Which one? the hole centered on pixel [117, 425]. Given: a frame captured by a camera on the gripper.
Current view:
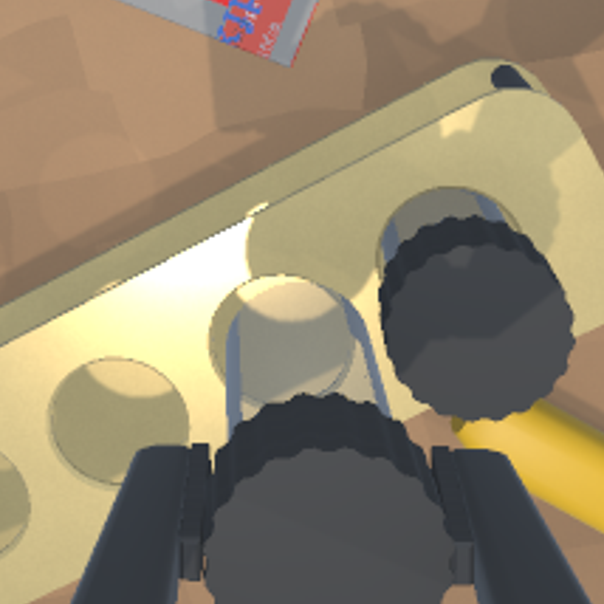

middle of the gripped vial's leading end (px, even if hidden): (297, 347)
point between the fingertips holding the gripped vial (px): (319, 462)
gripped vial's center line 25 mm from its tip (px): (309, 430)
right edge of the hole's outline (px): (184, 435)
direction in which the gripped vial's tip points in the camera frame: [0.01, -0.16, 0.99]
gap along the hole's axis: 0.0232 m
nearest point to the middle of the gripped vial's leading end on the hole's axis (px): (98, 499)
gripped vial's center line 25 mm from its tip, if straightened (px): (300, 430)
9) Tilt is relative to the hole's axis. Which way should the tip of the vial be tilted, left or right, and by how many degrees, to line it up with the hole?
Right, 3 degrees
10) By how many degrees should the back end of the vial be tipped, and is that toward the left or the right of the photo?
3°, toward the left.
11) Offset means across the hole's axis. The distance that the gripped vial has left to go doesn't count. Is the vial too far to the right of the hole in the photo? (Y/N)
Y
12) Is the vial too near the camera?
Yes
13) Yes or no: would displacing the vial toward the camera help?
No
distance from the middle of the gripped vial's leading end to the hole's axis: 0.0400 m
